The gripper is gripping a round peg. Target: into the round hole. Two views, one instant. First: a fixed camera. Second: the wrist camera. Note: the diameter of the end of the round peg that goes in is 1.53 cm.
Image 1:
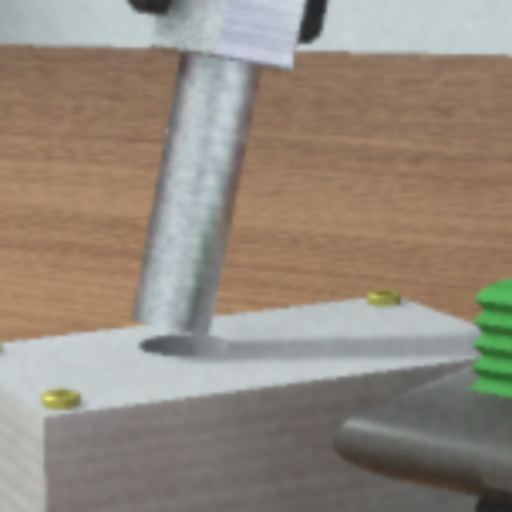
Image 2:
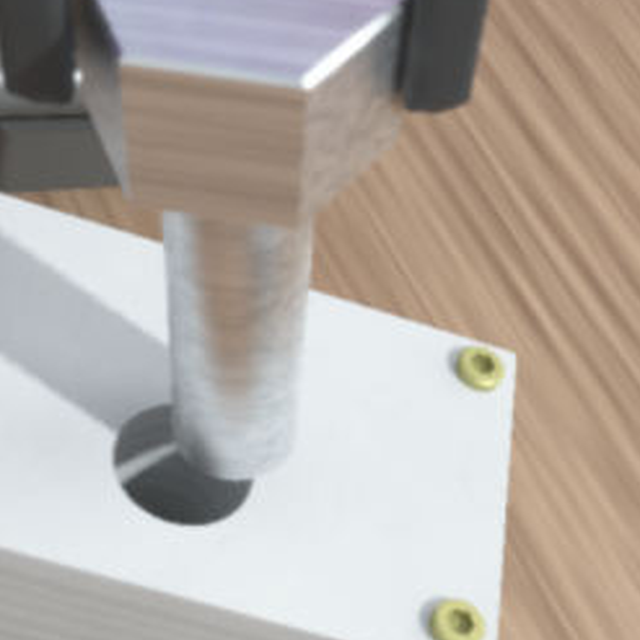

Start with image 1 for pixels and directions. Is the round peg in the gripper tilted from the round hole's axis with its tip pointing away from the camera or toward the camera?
toward
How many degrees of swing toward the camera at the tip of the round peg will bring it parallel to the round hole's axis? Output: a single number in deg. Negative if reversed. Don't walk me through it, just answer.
-8
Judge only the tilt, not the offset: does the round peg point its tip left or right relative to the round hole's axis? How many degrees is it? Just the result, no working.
left, 11°
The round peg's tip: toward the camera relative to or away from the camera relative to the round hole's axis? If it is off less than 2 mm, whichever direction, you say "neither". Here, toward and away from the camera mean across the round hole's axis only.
toward
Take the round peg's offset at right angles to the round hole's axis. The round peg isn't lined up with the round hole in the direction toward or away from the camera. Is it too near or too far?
Too near
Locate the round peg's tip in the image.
(169, 325)
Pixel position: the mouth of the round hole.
(184, 344)
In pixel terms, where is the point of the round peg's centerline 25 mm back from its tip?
(195, 194)
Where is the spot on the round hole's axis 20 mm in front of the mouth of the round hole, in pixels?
(183, 242)
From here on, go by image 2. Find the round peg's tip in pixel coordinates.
(235, 427)
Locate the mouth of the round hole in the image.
(184, 463)
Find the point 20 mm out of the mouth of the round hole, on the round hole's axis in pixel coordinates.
(222, 368)
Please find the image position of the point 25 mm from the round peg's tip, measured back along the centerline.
(237, 294)
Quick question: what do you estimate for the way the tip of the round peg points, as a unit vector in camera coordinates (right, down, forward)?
[-0.05, 0.56, 0.82]
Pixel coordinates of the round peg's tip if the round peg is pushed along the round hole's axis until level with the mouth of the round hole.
(225, 450)
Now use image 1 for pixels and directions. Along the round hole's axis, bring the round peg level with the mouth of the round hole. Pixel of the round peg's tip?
(170, 351)
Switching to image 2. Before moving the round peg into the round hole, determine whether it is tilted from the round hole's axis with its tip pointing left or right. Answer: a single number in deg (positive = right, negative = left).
13
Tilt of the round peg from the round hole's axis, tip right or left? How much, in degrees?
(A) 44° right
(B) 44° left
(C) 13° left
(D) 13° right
D
